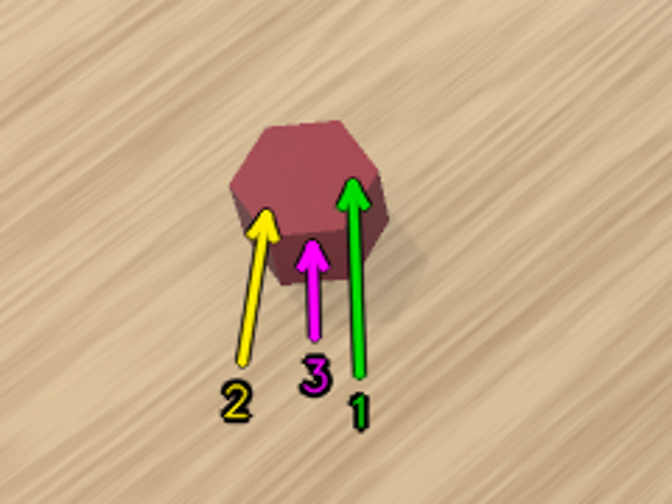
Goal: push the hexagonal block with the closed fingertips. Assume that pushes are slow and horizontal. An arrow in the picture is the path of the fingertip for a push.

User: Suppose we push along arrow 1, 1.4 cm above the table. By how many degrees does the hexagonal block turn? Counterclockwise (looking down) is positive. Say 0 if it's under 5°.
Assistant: 28
